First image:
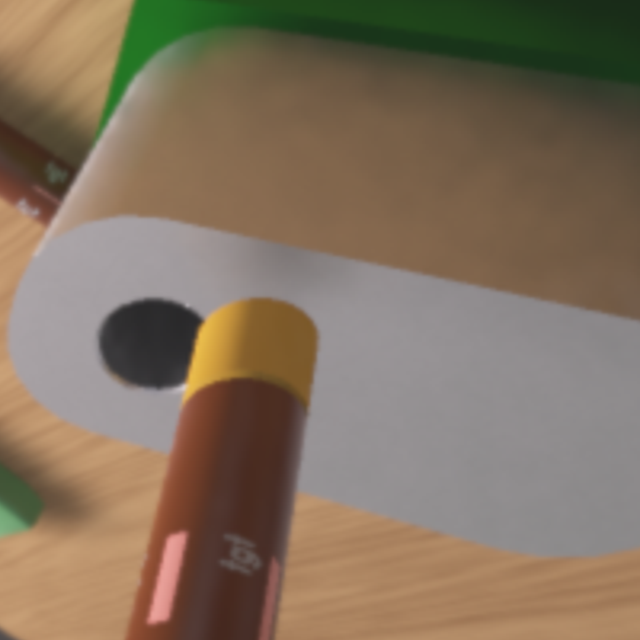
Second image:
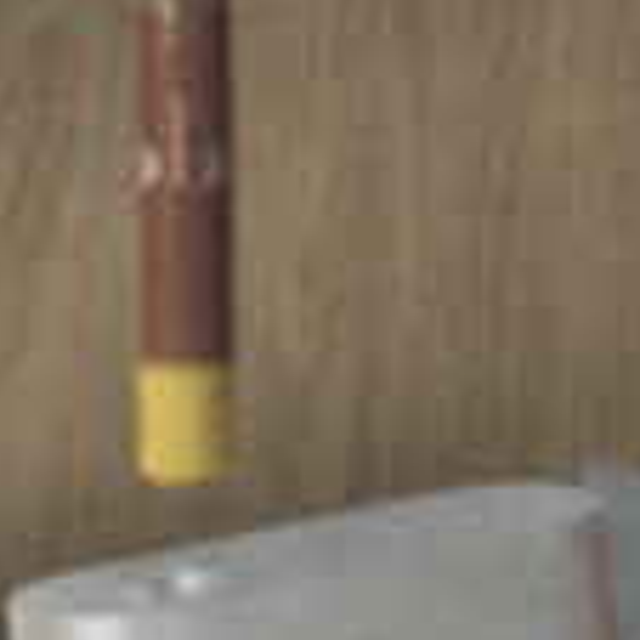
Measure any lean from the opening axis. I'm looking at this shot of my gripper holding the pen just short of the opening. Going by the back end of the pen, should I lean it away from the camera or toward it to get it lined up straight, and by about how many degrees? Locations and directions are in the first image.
Toward the camera, 3.6°

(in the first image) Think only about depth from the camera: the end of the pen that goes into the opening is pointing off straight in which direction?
Toward the camera

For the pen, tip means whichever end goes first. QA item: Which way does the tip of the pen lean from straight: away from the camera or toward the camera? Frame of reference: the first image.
The tip leans 3.6° toward the camera.

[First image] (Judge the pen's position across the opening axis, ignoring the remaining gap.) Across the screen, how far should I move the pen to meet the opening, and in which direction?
8.2 mm to the left

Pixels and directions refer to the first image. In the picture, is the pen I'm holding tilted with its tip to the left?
Yes

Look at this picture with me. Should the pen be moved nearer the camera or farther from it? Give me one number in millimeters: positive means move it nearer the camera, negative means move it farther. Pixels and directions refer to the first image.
-9.2 mm

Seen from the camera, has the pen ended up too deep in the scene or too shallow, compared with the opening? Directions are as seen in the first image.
Too shallow

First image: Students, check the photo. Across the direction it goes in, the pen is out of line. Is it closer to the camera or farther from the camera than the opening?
Closer
